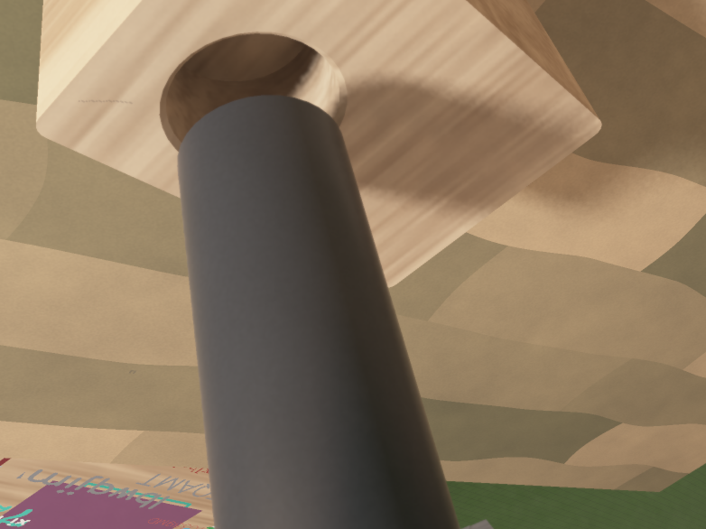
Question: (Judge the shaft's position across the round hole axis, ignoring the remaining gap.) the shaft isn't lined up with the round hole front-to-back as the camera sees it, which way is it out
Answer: forward, toward the camera

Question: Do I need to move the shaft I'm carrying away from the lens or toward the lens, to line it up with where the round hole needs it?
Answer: I need to move it away from the lens.
